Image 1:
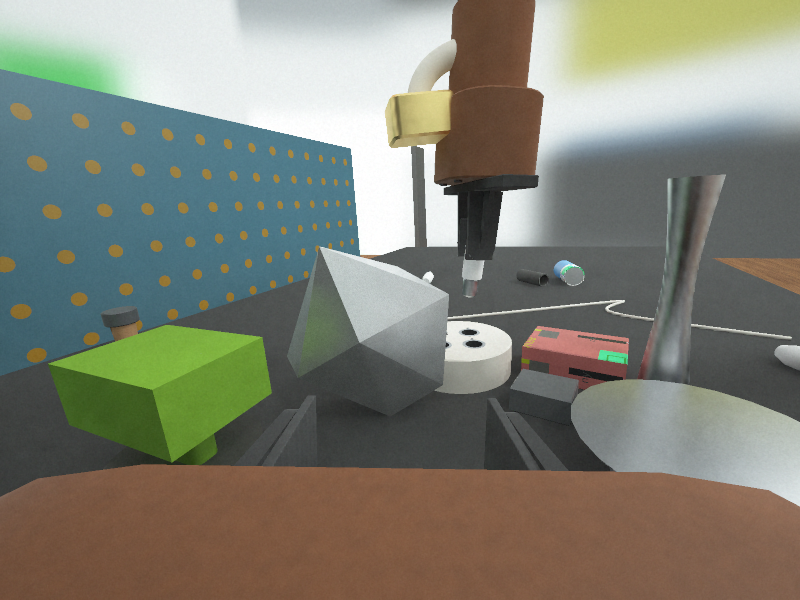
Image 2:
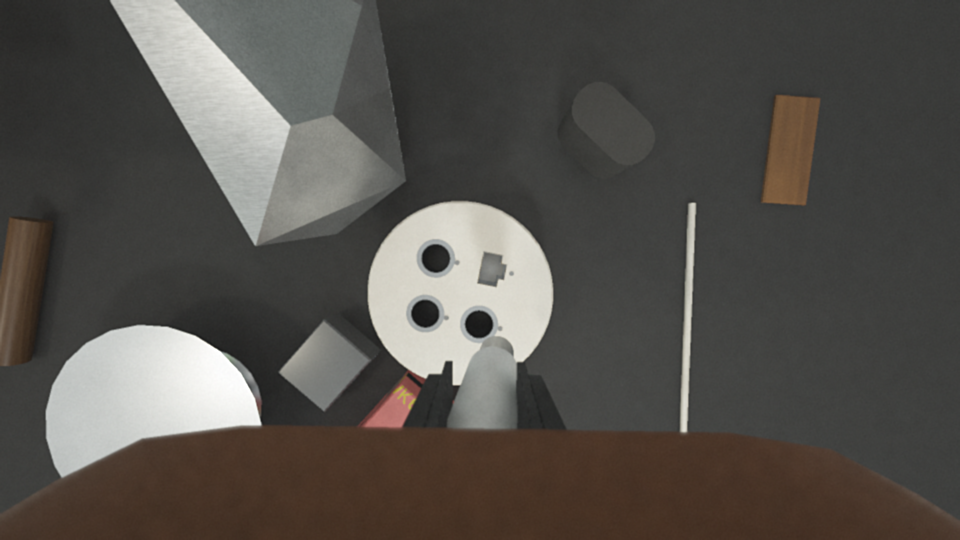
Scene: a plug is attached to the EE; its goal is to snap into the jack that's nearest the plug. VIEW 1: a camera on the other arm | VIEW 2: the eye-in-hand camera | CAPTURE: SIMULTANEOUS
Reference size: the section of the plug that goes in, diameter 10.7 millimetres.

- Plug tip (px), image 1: (468,295)
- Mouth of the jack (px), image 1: (469,332)
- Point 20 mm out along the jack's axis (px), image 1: (469,306)
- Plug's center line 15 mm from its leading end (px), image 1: (471,275)
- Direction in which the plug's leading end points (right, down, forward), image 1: [-0.06, 0.93, 0.36]
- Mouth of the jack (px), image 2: (479,324)
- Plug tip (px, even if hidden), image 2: (497,349)
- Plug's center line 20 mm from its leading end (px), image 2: (490,381)
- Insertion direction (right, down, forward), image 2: [0.01, -0.07, 1.00]
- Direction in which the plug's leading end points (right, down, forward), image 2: [0.12, -0.17, 0.98]
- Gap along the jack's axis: 25.8 mm
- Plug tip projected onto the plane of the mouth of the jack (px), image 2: (495,329)
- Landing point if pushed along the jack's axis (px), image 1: (469,329)
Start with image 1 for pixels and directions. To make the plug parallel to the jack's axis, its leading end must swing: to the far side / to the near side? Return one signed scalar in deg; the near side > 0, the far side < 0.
4
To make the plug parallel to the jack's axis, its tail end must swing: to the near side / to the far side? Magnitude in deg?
4° to the far side
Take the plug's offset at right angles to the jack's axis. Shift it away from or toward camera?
Toward
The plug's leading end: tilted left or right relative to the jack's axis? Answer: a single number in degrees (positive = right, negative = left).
-8
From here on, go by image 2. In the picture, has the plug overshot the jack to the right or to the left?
It has overshot to the right.
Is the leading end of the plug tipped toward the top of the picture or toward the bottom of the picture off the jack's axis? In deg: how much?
6° up
